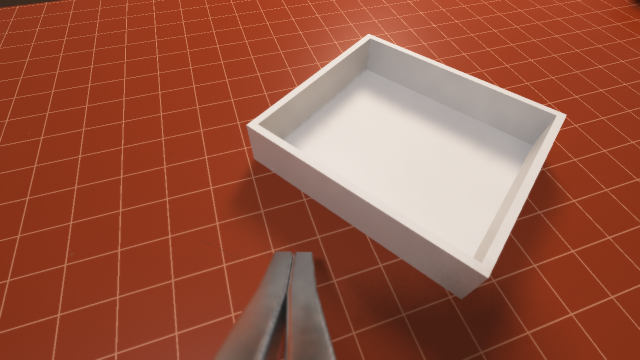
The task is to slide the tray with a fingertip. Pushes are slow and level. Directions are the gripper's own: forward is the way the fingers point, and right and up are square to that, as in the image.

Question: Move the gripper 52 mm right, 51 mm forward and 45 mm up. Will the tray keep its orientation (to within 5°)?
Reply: Yes

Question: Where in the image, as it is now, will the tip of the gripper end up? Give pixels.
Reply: (398, 145)
